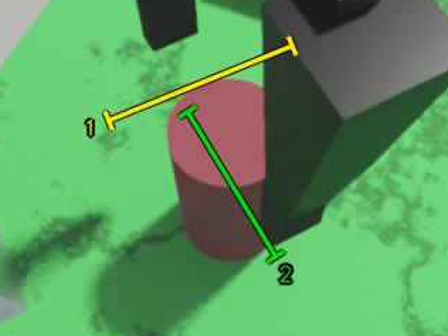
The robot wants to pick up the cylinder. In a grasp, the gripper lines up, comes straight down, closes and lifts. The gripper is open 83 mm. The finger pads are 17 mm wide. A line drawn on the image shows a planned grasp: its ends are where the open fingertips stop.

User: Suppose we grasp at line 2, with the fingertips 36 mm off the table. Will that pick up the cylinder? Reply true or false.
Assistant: true
